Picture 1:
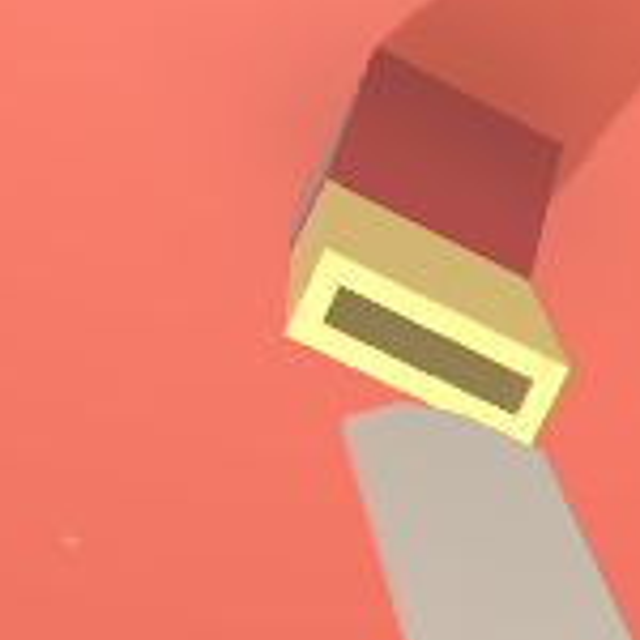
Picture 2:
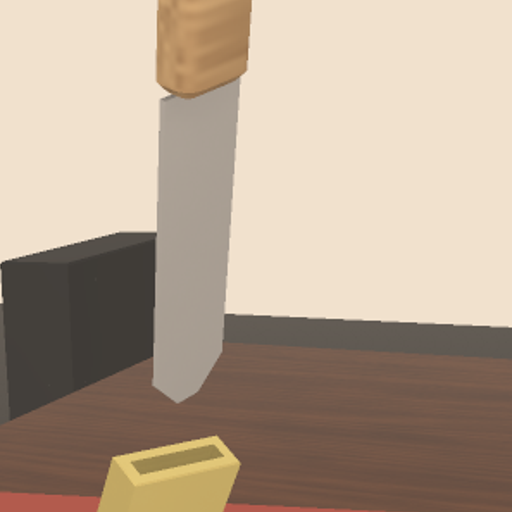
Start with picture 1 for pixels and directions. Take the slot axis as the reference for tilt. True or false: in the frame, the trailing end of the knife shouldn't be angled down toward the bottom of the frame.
True
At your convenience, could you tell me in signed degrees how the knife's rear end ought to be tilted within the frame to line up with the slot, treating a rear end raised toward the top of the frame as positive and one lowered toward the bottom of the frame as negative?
+10.9°
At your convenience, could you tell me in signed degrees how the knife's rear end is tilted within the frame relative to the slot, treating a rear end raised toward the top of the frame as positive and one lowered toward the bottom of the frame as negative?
-10.9°
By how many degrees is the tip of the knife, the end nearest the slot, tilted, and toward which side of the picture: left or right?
5.8° to the left
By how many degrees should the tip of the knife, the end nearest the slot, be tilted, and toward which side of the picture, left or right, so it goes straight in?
5.8° to the right
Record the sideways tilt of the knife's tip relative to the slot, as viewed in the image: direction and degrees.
Left, 5.8°
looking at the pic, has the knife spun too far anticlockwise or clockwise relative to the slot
anticlockwise
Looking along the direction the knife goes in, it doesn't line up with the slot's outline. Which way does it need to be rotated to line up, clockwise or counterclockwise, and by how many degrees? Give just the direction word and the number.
clockwise 13.3
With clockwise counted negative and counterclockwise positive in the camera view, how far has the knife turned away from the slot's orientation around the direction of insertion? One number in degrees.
+13.3°
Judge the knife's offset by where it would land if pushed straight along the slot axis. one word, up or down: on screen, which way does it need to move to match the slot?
up
